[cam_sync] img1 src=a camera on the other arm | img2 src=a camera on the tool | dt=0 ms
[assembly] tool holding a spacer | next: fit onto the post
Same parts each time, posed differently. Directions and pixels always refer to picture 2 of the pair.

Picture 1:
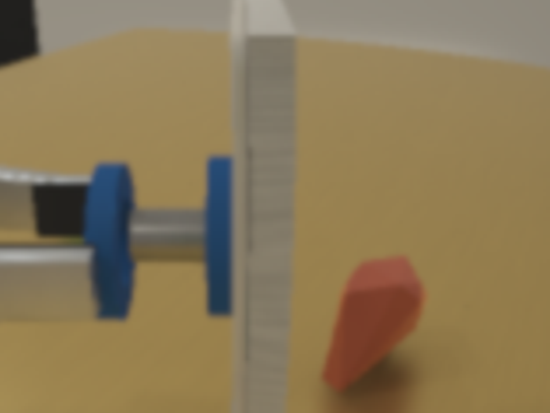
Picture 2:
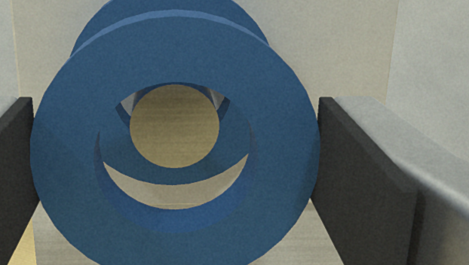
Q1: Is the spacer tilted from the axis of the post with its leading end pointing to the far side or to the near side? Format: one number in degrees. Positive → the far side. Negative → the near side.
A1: 1

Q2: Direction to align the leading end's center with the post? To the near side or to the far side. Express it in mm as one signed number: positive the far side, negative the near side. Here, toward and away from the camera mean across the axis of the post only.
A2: -2.2

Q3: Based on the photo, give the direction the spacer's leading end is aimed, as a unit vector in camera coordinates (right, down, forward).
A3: [-0.03, -0.29, 0.96]

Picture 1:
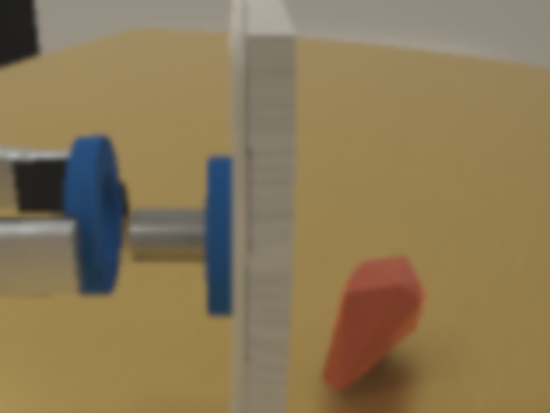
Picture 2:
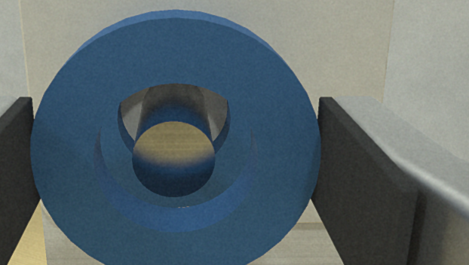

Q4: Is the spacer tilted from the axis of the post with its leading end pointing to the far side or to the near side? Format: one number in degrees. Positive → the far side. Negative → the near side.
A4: -1

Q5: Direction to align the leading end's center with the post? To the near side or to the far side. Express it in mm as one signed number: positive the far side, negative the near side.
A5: 7.4

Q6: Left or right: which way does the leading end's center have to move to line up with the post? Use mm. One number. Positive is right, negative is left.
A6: -0.4

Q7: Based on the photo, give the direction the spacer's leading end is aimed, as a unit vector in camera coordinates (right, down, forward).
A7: [0.00, -0.32, 0.95]
